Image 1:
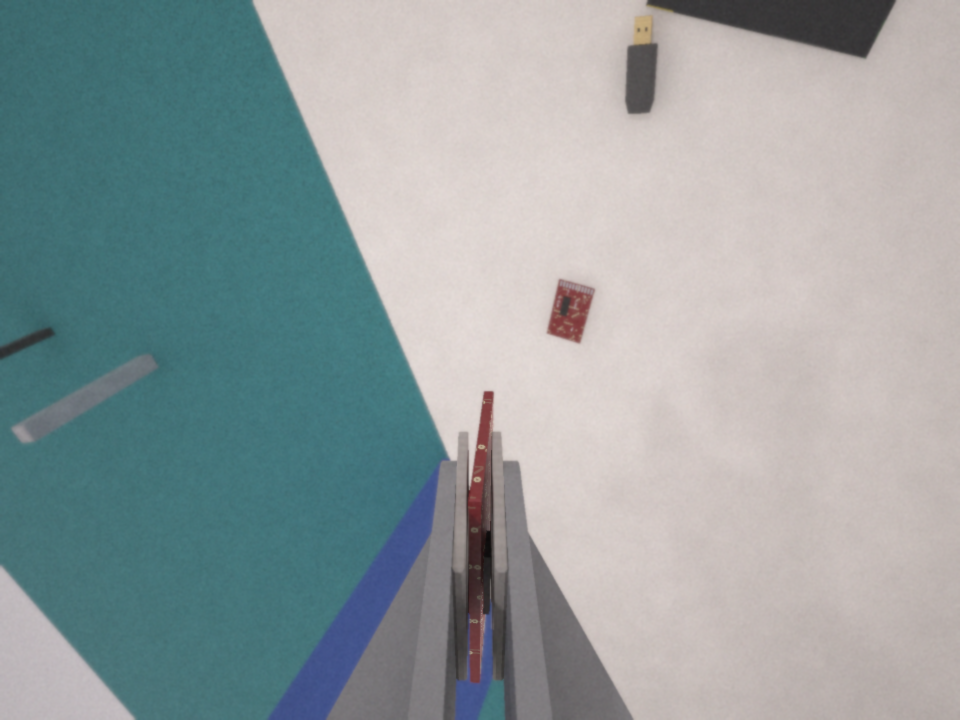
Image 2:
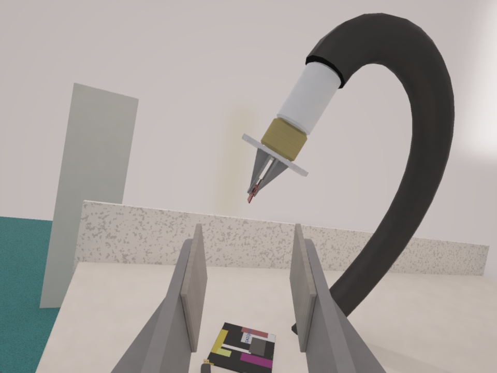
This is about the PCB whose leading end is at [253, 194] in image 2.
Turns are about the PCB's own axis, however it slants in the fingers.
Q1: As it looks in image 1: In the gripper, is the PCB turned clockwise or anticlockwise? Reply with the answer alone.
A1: clockwise
